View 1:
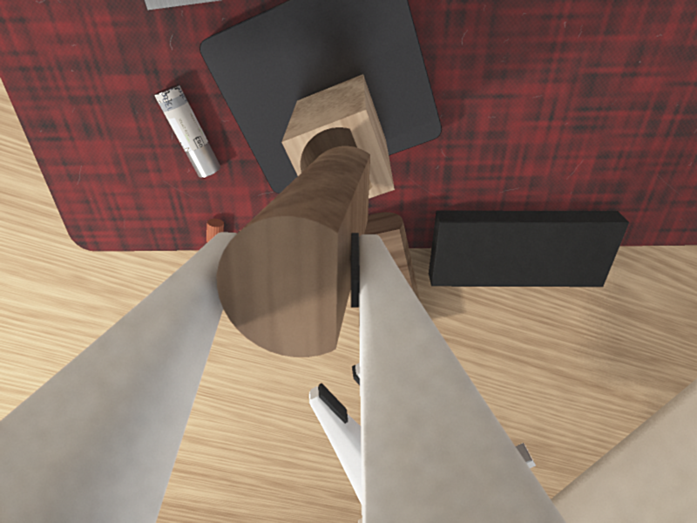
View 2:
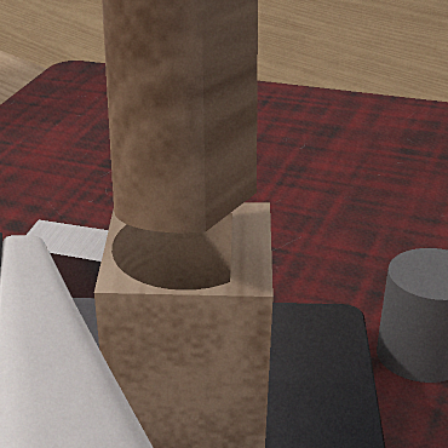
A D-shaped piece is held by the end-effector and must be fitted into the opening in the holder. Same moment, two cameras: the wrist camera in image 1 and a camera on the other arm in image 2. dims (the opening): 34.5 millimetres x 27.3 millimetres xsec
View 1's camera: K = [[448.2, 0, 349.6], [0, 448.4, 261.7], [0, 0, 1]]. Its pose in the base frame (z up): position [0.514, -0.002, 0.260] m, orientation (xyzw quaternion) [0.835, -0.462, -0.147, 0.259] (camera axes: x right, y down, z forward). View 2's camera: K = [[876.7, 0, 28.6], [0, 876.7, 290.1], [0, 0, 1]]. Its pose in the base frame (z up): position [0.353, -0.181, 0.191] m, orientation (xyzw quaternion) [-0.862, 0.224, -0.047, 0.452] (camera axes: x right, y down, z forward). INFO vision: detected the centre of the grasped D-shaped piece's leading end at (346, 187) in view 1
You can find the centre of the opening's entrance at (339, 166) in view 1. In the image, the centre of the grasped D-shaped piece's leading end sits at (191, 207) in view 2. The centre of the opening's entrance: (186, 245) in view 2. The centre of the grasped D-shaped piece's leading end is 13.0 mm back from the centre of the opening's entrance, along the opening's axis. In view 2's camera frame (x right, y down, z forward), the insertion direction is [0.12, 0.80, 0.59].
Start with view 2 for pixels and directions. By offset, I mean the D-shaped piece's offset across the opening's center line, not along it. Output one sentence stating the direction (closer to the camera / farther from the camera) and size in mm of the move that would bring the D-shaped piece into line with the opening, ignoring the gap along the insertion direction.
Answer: Move it 4.4 mm farther from the camera.

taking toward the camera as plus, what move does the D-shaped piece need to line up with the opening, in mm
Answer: -4.4 mm

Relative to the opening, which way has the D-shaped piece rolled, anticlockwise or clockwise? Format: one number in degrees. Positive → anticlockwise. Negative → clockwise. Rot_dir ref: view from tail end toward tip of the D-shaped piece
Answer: -22

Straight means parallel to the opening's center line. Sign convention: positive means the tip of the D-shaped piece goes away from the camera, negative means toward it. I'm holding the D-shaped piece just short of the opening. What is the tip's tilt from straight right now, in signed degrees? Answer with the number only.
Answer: -14

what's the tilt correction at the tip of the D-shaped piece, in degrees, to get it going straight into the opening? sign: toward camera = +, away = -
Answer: -14°

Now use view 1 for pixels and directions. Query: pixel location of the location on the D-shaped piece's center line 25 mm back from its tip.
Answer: (338, 202)

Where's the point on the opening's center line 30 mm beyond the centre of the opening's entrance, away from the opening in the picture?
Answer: (338, 197)

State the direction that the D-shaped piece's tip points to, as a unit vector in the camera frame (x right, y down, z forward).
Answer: [0.11, -0.38, 0.92]

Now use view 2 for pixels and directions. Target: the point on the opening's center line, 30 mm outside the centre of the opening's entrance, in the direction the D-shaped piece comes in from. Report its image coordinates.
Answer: (184, 126)

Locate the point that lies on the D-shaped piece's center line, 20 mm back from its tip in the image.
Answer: (188, 115)

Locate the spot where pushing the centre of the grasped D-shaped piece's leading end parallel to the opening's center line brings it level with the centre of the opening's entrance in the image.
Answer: (191, 256)

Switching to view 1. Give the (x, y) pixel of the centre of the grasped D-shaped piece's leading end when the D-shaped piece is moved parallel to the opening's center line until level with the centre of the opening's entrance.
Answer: (346, 174)

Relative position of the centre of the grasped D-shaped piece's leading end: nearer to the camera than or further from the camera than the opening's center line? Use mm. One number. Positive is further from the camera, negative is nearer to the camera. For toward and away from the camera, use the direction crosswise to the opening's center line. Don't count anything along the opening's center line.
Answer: 3.4

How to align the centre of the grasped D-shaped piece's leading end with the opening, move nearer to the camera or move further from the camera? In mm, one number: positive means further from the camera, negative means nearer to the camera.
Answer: -3.4

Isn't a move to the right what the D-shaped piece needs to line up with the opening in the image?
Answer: No
